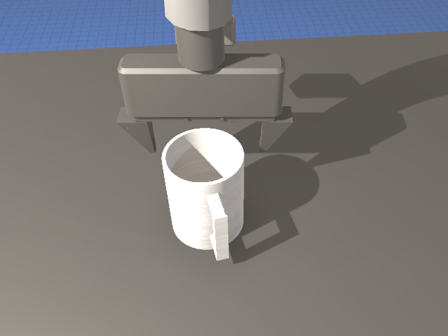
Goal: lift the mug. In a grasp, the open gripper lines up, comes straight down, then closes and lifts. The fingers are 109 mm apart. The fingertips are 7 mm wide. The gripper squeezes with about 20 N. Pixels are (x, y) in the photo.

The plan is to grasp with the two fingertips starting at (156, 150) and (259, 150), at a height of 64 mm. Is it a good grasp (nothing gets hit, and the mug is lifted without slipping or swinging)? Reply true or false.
false
